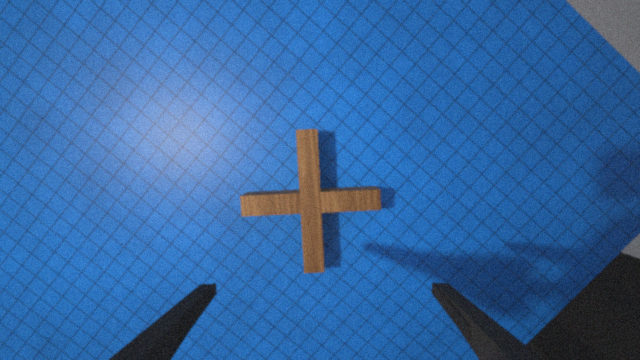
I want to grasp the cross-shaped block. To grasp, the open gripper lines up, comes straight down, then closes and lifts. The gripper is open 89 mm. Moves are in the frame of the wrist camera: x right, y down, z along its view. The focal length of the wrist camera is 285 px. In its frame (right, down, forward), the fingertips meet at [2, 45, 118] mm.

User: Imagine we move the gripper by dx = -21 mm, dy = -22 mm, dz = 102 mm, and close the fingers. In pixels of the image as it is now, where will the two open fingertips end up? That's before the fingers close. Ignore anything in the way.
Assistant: [237, 209] and [352, 208]

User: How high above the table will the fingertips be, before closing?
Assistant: 9 mm

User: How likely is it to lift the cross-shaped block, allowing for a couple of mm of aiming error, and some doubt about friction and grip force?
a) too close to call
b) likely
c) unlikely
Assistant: a

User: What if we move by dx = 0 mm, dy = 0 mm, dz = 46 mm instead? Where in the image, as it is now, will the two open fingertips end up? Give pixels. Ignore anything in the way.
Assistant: [245, 258] and [400, 257]

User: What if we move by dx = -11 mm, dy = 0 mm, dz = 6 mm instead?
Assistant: [197, 283] and [402, 282]

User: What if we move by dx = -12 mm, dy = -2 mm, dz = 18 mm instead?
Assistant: [205, 269] and [392, 268]

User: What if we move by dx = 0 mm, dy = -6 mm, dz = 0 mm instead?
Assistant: [216, 273] and [431, 272]

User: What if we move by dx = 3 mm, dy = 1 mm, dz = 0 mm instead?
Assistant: [223, 291] and [438, 290]

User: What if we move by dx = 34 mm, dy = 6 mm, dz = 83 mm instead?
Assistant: [307, 252] and [433, 251]

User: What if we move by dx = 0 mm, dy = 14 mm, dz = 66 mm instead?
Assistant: [253, 271] and [391, 270]

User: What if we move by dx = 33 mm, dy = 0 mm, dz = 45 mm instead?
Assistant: [302, 258] and [458, 257]
